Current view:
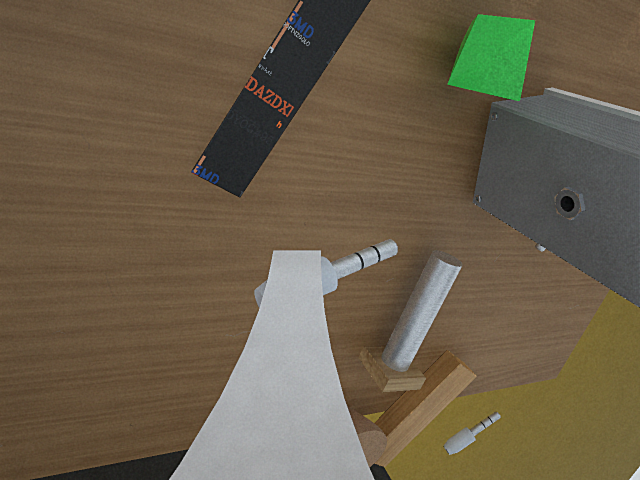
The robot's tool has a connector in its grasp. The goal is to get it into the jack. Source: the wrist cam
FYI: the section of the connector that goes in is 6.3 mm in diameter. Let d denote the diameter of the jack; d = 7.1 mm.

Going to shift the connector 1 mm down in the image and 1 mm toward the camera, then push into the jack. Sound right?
No. Tilt the connector's tail end 6° up in the image and 7° away from the camera, pivoting on its leading end. Then make that move, and push it straight in.
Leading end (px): (393, 246)
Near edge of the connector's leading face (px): (397, 245)
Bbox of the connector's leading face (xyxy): [389, 240, 397, 252]
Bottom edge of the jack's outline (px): (569, 211)
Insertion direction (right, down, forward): [0.91, -0.22, 0.34]
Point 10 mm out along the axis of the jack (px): (550, 208)
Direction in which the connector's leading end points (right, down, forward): [0.84, -0.31, 0.45]
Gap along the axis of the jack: 87 mm
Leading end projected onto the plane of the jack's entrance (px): (564, 202)
